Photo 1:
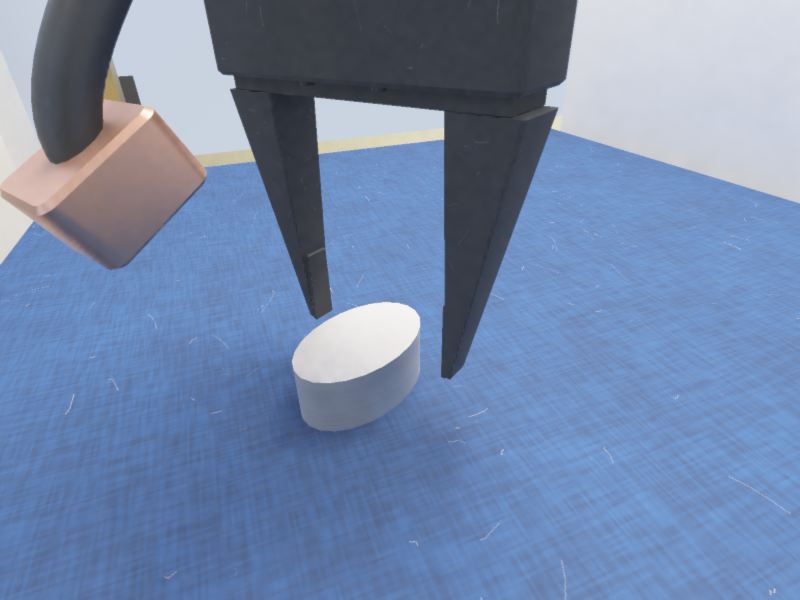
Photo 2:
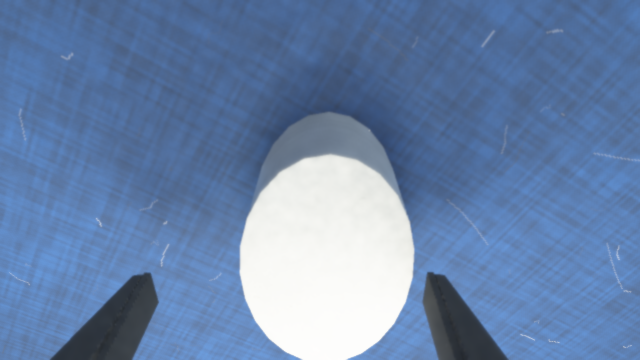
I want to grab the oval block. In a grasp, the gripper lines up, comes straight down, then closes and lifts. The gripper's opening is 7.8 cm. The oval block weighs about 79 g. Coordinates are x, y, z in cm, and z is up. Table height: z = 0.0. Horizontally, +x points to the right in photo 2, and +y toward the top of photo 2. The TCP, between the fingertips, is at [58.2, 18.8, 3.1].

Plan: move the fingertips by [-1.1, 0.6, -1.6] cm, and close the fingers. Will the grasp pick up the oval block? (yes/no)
no

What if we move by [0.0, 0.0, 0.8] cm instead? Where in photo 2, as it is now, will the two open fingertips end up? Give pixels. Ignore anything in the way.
[145, 306] and [430, 306]

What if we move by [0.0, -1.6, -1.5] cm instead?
[180, 289] and [408, 289]
